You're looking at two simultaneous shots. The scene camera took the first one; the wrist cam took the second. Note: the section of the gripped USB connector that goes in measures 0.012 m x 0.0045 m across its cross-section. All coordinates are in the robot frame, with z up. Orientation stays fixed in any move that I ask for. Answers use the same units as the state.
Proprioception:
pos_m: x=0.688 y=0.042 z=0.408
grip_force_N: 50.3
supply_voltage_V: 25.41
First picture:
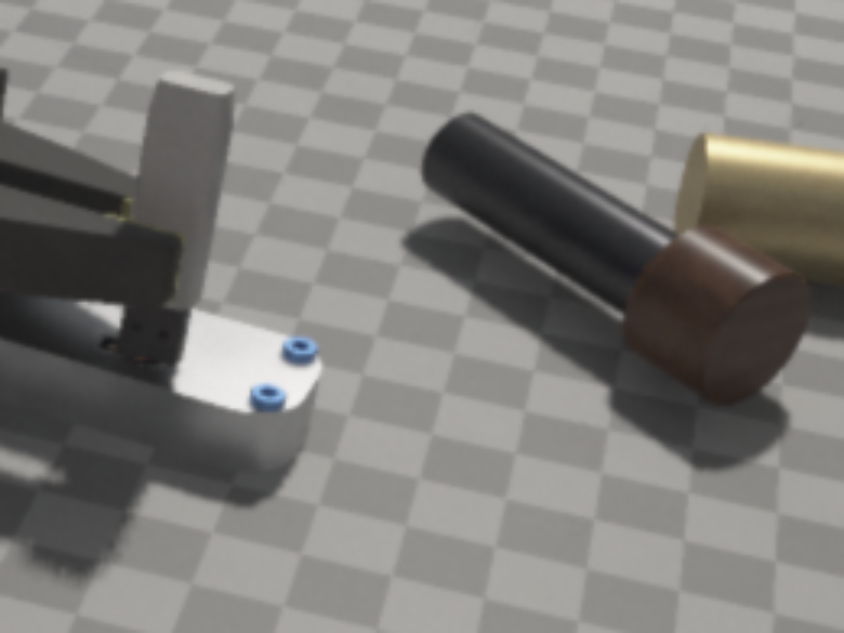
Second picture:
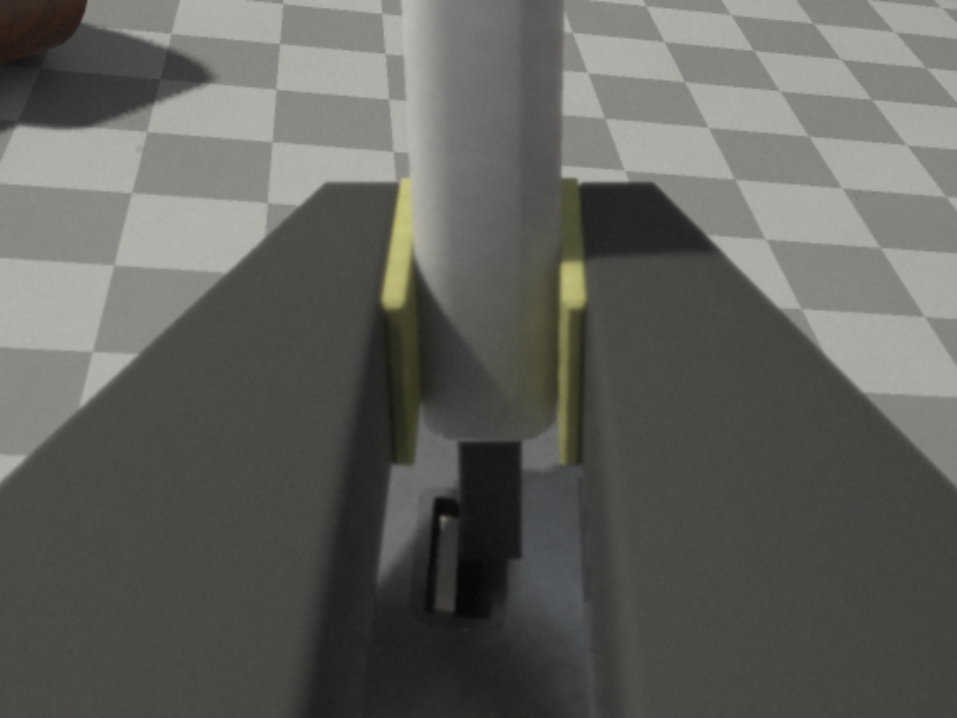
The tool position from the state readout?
x=0.688 y=0.042 z=0.408
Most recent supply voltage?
25.41 V
